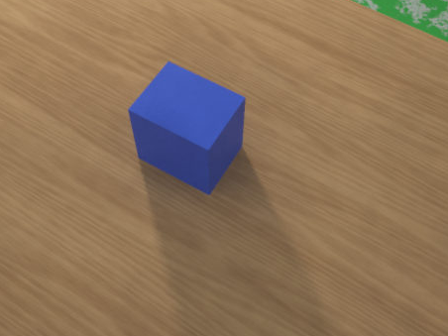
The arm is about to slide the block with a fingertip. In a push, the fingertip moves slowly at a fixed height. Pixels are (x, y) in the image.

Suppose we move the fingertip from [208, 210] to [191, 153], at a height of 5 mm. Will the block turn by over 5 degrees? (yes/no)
yes
